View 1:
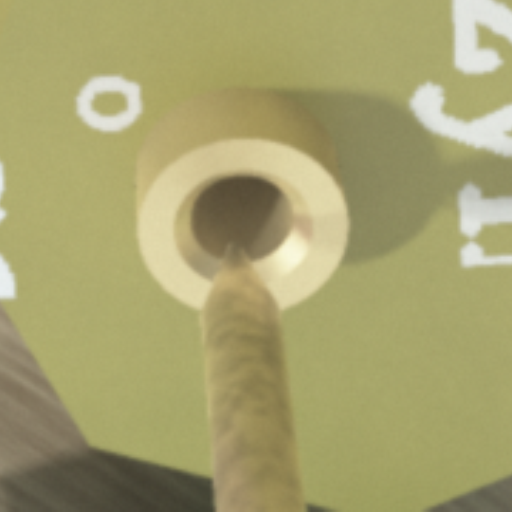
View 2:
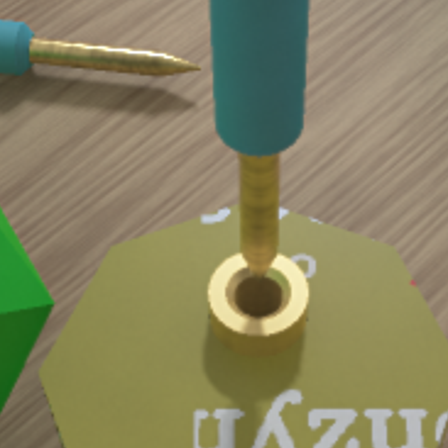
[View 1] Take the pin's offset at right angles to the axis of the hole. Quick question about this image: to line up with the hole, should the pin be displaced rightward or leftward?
It should be displaced rightward.
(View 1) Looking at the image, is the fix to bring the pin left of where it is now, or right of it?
The fix is to bring it right.
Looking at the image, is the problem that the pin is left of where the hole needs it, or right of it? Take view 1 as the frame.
It's left of it.
